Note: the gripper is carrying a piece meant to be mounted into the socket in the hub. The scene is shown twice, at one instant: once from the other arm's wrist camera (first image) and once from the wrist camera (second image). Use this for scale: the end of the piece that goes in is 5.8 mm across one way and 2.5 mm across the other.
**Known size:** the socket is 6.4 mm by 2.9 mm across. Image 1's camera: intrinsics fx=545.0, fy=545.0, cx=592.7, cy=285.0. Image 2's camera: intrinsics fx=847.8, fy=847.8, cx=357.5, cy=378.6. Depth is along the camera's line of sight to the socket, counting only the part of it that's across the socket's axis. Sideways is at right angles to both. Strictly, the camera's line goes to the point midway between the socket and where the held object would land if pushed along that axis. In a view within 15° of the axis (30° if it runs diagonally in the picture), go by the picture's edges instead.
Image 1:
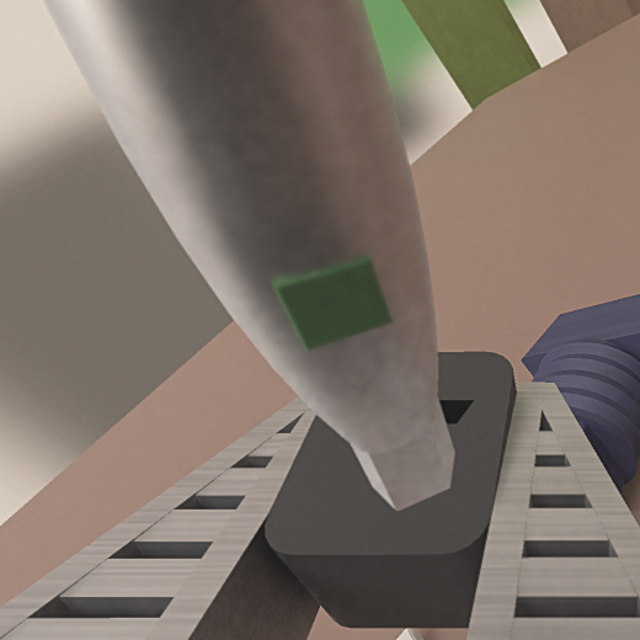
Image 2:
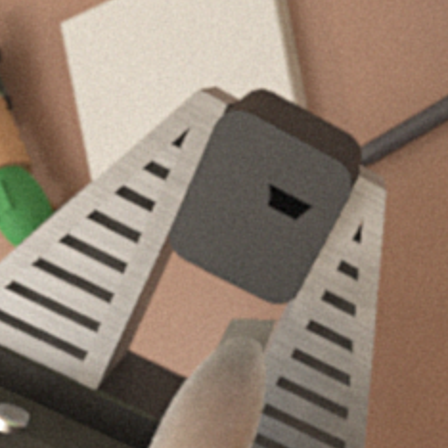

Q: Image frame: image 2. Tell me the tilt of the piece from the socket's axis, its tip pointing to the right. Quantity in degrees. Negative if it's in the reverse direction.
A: 0
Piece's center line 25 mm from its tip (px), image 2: (208, 431)
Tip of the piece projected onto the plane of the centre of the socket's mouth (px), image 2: (267, 299)
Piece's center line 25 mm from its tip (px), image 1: (282, 149)

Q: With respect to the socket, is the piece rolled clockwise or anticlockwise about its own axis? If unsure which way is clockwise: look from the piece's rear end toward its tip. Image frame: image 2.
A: Anticlockwise

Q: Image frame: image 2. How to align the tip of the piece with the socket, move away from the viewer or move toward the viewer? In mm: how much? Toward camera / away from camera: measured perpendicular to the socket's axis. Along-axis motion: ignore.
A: Toward, 13 mm

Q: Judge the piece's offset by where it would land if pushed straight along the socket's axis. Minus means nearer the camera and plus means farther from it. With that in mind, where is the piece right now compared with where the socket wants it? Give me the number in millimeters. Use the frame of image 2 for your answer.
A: +13 mm
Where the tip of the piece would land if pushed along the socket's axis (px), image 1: (445, 547)
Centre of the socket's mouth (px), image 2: (286, 204)
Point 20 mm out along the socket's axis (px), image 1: (387, 247)
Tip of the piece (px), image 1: (420, 485)
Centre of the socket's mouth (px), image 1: (439, 411)
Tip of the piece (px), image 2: (255, 327)
